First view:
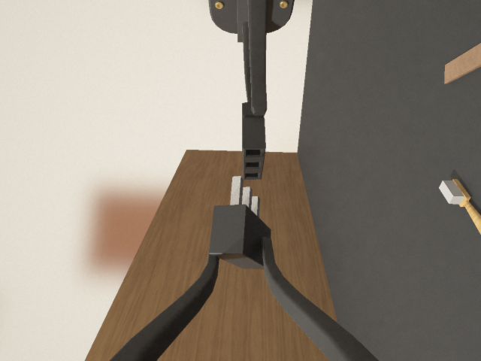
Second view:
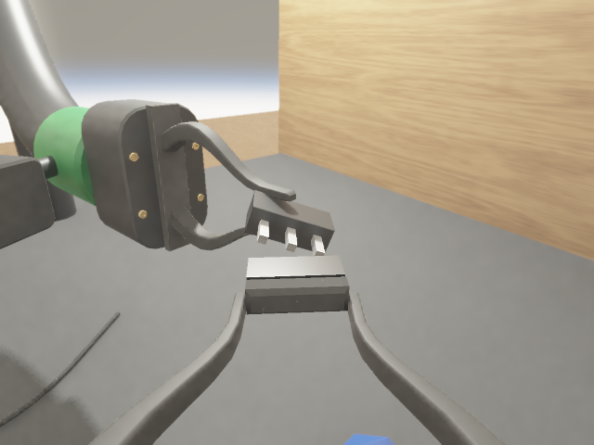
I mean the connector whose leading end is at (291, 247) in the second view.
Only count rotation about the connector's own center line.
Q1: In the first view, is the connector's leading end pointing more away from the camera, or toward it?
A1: Away
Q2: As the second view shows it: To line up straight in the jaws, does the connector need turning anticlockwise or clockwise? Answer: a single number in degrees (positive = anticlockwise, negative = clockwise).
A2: 19
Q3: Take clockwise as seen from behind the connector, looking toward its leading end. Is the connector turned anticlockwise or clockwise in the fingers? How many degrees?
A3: Anticlockwise, 19°
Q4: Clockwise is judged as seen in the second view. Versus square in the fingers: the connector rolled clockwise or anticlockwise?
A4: Clockwise
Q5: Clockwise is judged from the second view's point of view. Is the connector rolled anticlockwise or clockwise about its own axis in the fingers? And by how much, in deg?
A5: Clockwise, 19°
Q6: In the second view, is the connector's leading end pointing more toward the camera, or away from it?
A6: Toward
